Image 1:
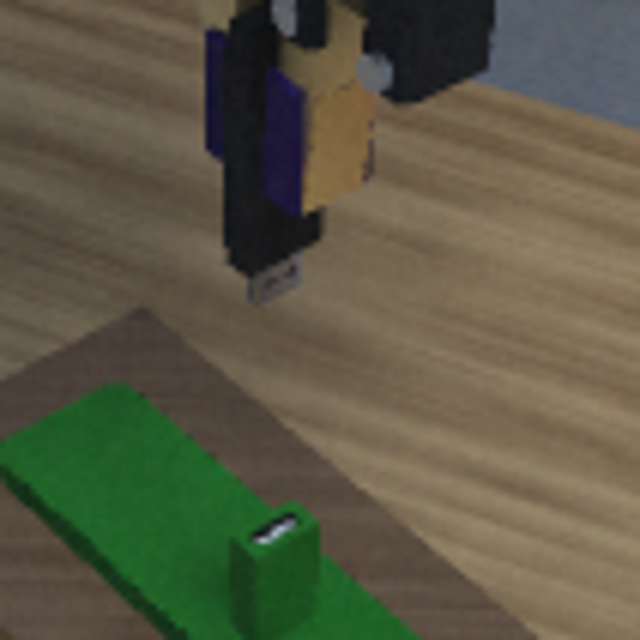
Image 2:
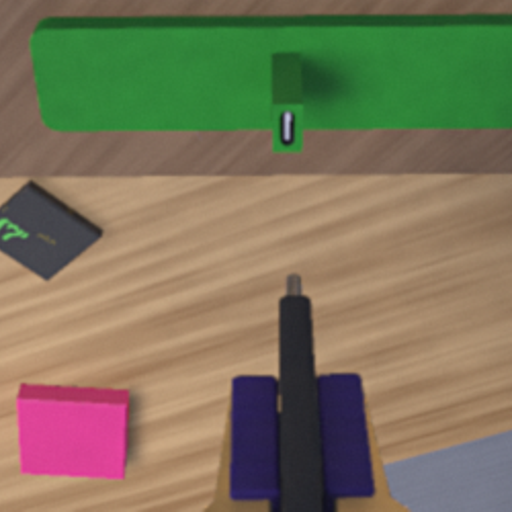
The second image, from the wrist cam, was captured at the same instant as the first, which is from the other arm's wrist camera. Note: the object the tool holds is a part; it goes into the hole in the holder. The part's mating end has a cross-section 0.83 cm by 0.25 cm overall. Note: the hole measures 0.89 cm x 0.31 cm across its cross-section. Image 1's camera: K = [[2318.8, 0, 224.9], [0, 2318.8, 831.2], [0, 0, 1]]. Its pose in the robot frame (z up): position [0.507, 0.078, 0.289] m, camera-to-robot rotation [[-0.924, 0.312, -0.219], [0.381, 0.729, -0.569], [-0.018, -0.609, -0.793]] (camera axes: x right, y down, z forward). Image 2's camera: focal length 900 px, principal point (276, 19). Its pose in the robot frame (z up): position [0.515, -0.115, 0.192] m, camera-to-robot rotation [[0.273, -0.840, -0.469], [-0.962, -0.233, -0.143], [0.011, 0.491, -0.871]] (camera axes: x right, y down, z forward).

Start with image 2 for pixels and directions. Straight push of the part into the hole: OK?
Yes. It's lined up and straight, so guide it straight in.
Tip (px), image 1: (274, 292)
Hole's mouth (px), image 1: (274, 528)
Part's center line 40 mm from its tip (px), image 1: (273, 28)
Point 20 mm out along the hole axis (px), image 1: (274, 428)
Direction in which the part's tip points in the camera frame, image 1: [0.02, 0.61, 0.79]
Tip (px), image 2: (293, 290)
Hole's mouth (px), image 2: (287, 128)
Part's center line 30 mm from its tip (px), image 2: (299, 459)
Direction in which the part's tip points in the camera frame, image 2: [-0.01, -0.49, 0.87]
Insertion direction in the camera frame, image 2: [-0.01, -0.49, 0.87]
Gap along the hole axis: 44 mm
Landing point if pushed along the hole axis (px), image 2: (287, 128)
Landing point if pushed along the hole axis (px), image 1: (274, 528)
